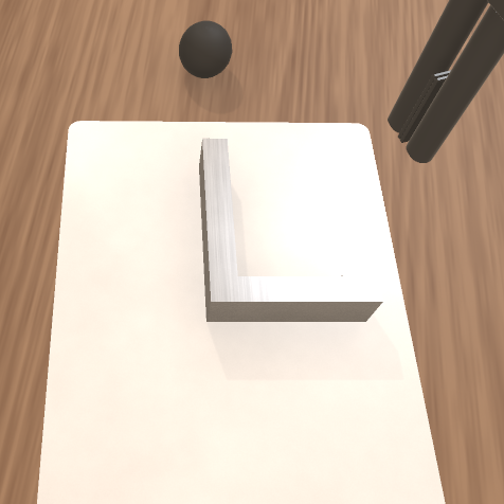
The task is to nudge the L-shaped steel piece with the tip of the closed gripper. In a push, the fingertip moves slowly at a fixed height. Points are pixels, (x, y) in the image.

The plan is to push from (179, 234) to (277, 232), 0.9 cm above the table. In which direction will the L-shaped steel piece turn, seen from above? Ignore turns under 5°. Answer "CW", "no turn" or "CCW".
CW
